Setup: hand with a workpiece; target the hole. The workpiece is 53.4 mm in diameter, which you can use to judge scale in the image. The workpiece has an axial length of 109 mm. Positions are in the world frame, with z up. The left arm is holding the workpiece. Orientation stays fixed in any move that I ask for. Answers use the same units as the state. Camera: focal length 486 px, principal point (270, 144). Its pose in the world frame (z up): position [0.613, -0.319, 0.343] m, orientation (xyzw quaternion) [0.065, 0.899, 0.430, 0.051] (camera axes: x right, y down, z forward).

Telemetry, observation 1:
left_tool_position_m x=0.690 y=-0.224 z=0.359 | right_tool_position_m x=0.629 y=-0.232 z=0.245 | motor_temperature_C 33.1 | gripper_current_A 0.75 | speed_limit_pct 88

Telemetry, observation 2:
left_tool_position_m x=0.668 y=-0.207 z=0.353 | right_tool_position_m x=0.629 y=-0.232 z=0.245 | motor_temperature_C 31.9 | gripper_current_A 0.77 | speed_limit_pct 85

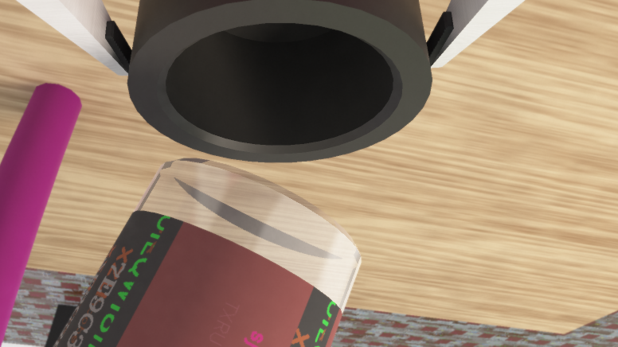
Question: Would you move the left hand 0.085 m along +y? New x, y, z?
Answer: x=0.668 y=-0.122 z=0.353
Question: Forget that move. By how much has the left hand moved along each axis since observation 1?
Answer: x=-0.022 y=0.017 z=-0.006
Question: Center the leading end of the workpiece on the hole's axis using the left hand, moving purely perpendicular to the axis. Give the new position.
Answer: x=0.662 y=-0.213 z=0.354
